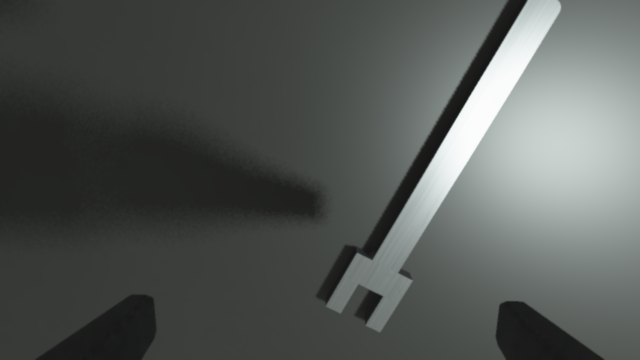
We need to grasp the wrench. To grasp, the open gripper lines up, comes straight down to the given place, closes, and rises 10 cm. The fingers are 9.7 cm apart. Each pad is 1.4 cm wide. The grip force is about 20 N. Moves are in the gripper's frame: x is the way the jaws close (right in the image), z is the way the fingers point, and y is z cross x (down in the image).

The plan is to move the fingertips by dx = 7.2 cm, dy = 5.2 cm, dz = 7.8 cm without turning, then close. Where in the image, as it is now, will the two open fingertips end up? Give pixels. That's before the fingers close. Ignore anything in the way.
(372, 323) and (568, 326)

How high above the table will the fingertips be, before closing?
0.3 cm

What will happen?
A finger hits the wrench on the way in.

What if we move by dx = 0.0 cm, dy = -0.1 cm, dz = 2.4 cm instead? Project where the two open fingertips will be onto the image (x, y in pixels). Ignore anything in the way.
(184, 274) and (468, 278)

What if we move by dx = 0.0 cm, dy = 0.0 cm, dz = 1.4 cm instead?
(173, 290) and (479, 295)

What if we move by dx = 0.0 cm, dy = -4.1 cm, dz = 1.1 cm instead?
(159, 166) and (497, 170)
